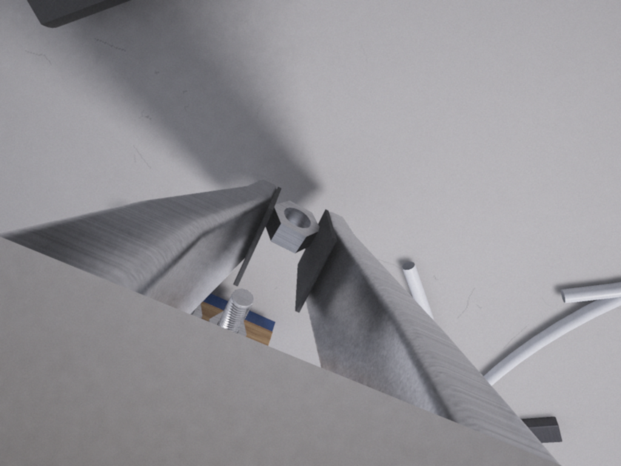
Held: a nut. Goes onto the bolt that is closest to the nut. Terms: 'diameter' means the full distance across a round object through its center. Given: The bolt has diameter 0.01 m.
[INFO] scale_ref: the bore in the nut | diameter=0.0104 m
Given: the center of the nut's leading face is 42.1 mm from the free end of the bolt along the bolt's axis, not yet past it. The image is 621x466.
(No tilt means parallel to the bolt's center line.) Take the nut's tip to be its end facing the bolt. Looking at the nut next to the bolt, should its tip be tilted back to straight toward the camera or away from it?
Its tip should be tilted back away from the camera.

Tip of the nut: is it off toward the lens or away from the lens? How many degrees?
Toward the lens, 4°

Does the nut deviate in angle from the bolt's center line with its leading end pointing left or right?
Left

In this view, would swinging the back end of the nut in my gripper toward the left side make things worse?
No

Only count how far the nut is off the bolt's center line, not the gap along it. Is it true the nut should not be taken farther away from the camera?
No

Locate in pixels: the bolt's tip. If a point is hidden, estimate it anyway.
[243, 297]

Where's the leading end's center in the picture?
[286, 235]

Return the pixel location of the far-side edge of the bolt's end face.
[247, 289]

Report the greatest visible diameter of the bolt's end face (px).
23 px

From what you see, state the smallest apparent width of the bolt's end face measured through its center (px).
17 px

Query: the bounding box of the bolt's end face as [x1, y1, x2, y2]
[232, 288, 254, 306]

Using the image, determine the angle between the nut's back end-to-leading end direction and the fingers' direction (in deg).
71°

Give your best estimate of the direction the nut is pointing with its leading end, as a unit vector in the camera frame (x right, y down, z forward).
[-0.48, 0.70, 0.53]

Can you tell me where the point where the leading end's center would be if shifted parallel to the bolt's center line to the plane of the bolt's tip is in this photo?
[249, 304]

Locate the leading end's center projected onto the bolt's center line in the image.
[278, 227]
